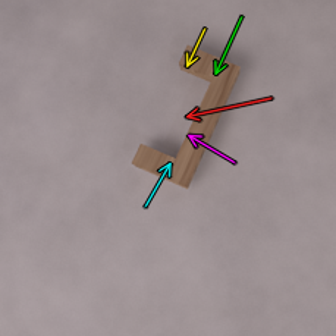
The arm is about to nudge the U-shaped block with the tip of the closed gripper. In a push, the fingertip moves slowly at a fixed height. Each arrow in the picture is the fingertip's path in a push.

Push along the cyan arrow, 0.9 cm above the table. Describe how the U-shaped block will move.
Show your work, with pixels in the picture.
The push goes from (145, 206) to (170, 163).
In the picture, it goes mostly up.
The center of mass is at (194, 119).
The push's line passes through the center of mass.
Pushing up, through the center of mass, slides it with almost no turn.
Answer: It slides along with almost no turn.
